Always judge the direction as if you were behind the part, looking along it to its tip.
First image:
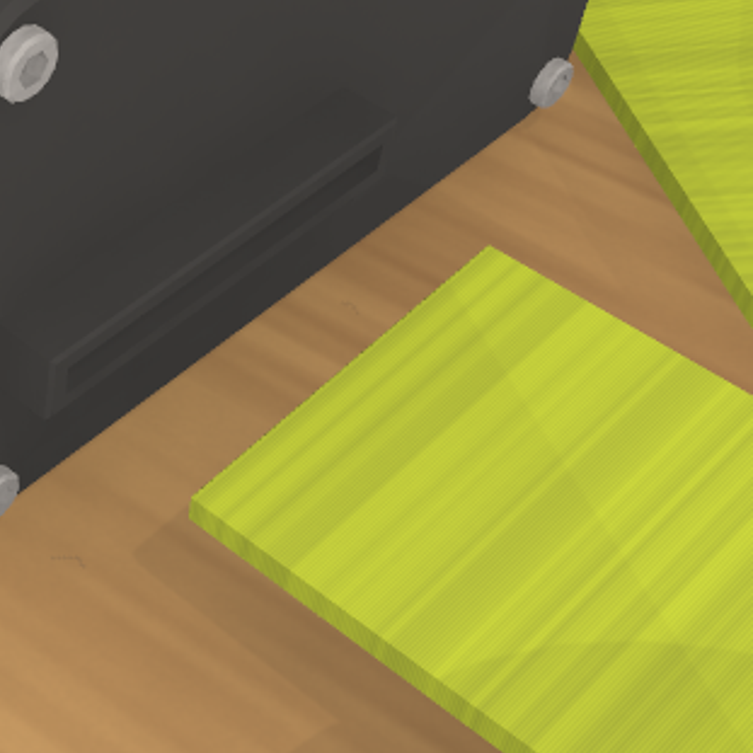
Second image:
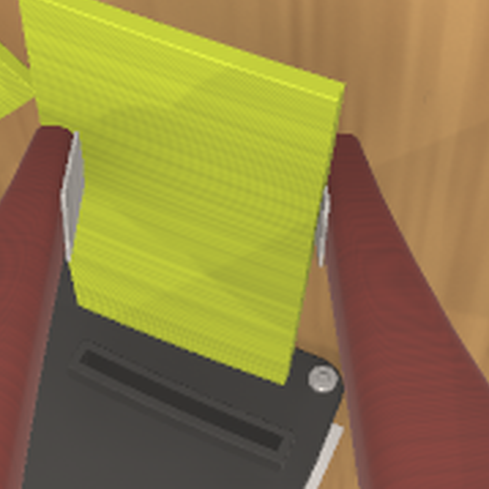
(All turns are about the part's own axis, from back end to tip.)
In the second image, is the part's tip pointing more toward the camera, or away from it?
Away

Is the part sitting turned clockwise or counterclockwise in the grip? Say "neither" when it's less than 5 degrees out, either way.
Clockwise
